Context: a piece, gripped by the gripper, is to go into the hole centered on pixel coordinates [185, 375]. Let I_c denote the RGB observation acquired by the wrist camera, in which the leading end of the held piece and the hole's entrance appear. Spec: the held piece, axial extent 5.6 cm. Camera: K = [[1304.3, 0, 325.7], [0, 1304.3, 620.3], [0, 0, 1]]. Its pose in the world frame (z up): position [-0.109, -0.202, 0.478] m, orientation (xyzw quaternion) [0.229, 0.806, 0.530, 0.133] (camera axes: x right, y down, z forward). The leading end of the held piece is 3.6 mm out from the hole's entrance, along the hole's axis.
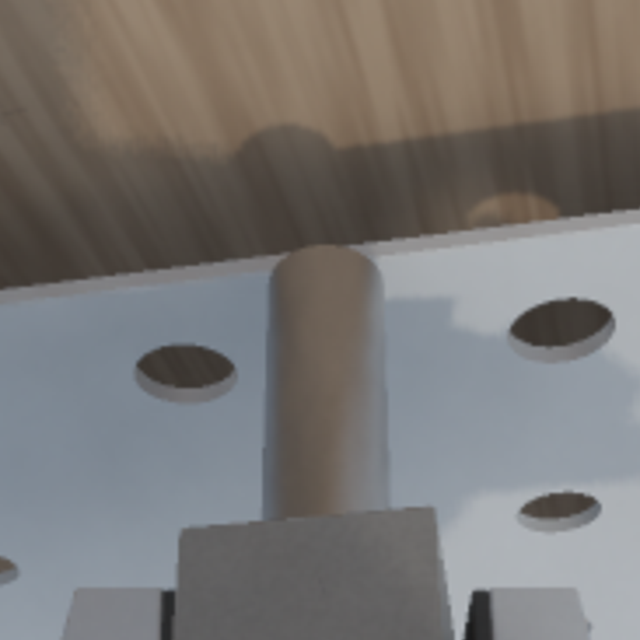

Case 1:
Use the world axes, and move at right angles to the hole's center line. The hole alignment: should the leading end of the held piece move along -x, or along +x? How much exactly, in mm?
25 mm +x
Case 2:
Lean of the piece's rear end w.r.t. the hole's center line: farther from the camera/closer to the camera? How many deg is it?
6 deg closer
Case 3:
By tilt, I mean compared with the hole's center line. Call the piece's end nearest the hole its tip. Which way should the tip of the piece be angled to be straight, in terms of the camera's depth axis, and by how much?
Toward the camera, 6°
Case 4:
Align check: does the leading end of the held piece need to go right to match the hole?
no
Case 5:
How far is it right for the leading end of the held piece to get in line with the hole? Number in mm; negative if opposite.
-16
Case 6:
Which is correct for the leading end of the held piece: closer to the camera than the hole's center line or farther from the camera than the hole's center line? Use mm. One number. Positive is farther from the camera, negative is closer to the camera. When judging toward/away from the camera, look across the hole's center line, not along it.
-21
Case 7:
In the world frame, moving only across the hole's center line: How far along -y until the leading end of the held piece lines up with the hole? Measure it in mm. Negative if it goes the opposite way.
-9
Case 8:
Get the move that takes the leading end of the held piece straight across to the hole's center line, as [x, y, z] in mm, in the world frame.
[25.0, 9.0, 0.0]
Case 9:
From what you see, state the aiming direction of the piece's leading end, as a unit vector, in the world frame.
[0.03, 0.10, -0.99]
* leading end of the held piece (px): (326, 288)
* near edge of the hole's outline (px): (183, 344)
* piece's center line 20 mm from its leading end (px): (326, 439)
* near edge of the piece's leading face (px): (329, 245)
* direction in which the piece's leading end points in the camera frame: [0.00, -0.87, 0.49]
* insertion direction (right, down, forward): [-0.03, -0.91, 0.40]
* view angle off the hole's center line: 56 deg
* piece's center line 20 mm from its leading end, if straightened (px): (331, 451)
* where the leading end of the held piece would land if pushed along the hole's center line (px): (325, 261)
